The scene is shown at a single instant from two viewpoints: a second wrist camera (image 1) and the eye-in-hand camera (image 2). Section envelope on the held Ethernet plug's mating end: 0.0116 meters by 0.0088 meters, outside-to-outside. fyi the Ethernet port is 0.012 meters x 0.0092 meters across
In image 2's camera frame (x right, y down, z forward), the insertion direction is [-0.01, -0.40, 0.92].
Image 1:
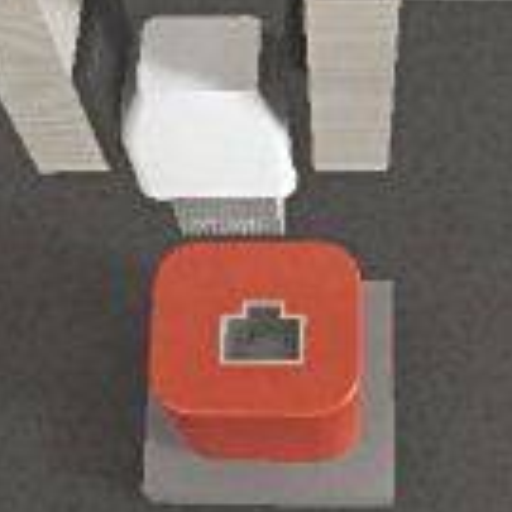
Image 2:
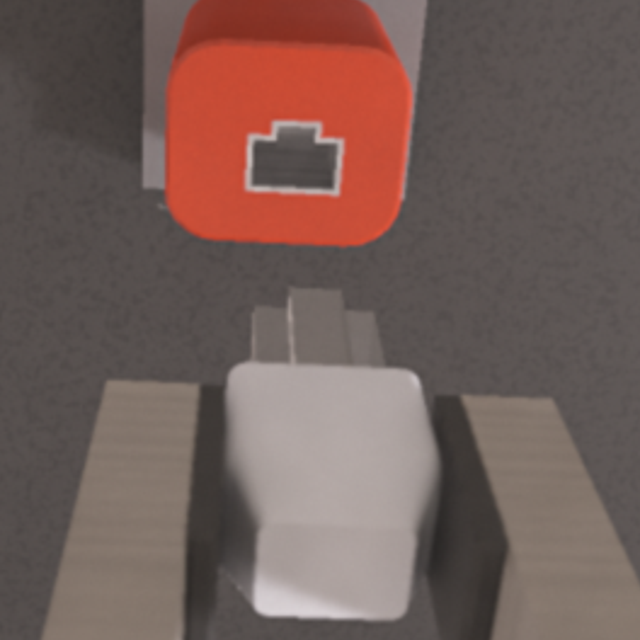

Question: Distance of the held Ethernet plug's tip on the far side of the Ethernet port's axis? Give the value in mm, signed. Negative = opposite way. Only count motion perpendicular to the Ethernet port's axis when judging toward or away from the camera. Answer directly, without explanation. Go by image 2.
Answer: 0.0
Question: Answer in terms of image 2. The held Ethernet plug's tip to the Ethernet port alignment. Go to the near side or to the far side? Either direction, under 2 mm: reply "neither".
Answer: neither
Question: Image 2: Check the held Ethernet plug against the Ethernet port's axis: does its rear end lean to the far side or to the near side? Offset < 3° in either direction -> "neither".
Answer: neither
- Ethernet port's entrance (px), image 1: (262, 339)
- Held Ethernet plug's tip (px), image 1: (233, 208)
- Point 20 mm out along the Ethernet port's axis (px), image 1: (252, 296)
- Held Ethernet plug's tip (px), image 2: (311, 337)
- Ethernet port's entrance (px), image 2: (294, 164)
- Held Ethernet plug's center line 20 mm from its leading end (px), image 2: (322, 457)
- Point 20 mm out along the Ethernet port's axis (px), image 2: (299, 219)
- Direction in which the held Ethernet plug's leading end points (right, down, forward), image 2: [-0.01, -0.40, 0.92]
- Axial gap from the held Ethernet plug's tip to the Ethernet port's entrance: 50.2 mm
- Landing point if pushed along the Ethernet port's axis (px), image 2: (295, 165)
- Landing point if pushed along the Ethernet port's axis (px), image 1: (262, 339)
